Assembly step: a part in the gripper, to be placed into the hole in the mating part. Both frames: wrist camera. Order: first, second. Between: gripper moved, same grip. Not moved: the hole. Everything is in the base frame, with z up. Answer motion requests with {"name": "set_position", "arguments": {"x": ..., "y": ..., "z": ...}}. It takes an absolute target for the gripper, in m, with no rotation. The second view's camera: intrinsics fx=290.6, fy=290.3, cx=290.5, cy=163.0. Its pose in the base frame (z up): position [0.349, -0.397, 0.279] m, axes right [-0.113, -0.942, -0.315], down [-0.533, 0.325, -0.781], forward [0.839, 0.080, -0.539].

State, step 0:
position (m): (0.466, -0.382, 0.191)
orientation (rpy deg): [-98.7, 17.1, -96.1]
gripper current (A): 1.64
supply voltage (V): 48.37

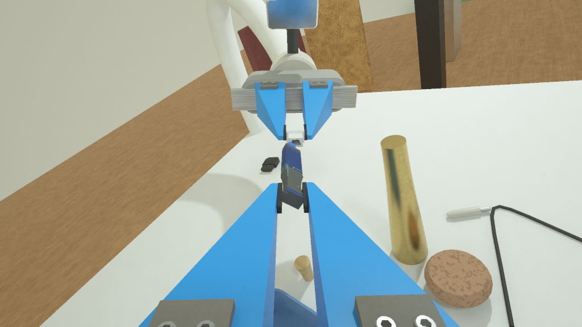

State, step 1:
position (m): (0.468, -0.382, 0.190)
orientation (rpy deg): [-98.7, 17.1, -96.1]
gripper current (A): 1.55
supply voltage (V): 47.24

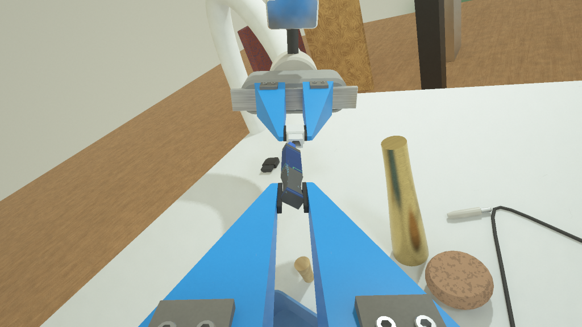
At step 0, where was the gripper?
(0.466, -0.382, 0.191)
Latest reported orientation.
[-98.7, 17.1, -96.1]
